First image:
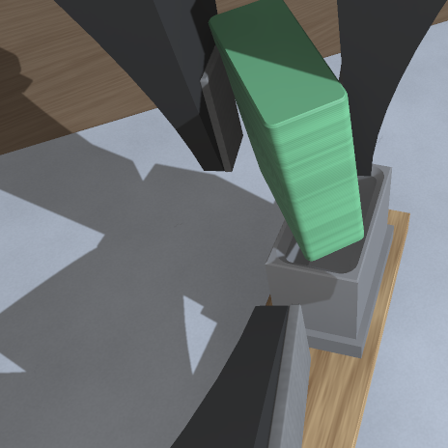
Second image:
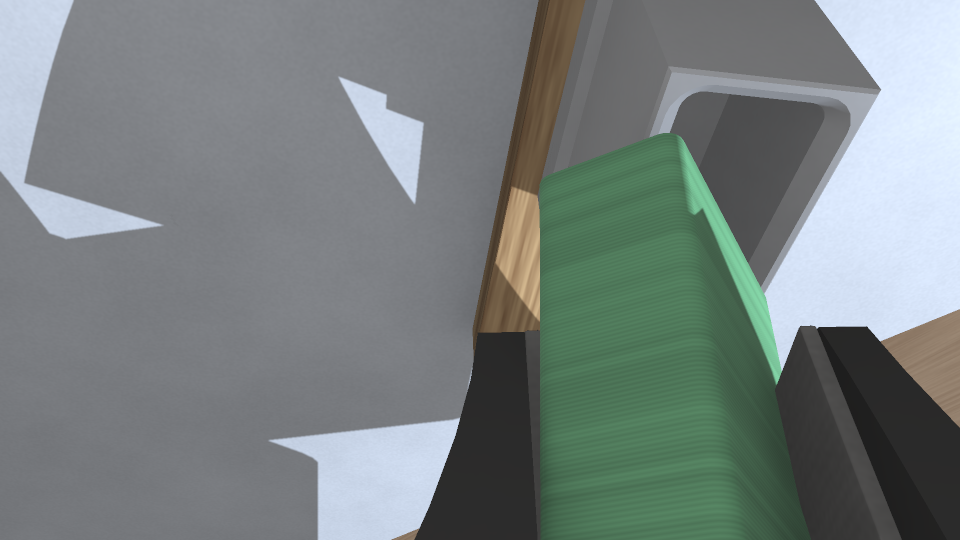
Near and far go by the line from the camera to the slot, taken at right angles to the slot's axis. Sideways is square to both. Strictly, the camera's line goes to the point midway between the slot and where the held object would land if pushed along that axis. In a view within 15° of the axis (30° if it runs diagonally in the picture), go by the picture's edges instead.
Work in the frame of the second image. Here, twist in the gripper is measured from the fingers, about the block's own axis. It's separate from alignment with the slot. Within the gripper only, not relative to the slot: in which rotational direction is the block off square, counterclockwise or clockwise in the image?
Counterclockwise
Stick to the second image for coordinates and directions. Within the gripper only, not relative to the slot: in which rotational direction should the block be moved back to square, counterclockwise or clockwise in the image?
Clockwise
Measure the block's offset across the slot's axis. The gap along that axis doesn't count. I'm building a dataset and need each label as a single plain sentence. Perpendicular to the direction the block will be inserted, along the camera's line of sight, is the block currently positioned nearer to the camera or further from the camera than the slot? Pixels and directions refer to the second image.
It is positioned nearer to the camera.
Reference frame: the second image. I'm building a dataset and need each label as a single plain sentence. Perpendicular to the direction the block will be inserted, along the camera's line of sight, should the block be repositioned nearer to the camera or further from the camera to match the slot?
It should be repositioned further from the camera.
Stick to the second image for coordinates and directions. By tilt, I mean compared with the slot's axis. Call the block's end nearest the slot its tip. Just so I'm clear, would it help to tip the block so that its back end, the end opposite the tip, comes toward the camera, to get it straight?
Yes
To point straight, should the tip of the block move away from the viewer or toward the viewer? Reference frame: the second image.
away
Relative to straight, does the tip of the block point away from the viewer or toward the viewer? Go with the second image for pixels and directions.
toward
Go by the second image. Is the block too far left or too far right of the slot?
left
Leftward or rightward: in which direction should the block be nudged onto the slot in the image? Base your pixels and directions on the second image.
Rightward
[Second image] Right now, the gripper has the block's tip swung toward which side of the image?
Right
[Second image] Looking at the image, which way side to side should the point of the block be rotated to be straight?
Left
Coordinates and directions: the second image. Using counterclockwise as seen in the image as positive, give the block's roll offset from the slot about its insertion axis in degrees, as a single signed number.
39
